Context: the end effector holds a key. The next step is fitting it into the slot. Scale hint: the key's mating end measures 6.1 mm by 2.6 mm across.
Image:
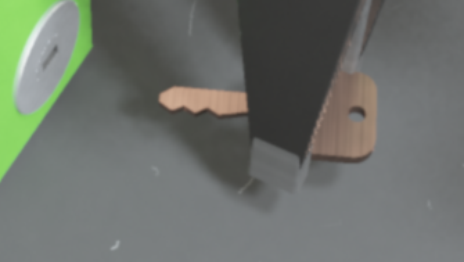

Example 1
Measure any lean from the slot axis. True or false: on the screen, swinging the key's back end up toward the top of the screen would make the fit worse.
True
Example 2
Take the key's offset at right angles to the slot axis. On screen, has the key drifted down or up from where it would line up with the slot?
Up
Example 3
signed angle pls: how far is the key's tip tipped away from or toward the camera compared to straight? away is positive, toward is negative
-11°
